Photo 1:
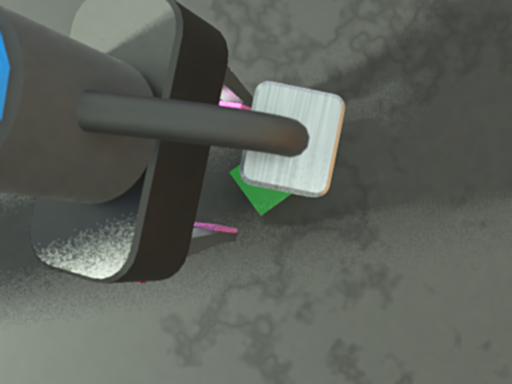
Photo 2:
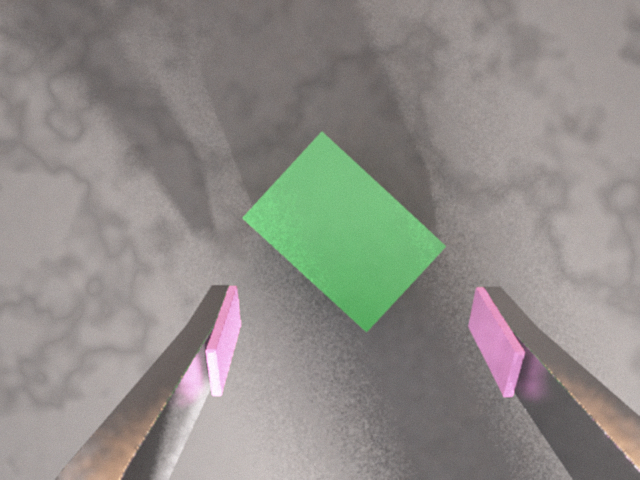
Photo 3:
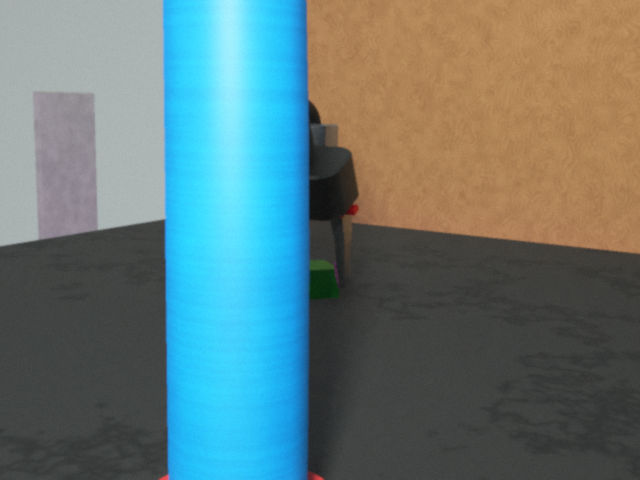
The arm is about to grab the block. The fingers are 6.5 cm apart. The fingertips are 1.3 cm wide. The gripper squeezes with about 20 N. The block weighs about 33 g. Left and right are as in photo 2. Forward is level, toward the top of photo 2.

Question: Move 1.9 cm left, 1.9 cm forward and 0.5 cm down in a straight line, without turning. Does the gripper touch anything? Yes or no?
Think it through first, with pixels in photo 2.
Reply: Path of the gripper's tip: [355, 306] to [289, 239]
Height above the table: 1.8 cm to 1.3 cm
After 1.6 cm, a finger hits the block at [432, 246].
Answer: Yes
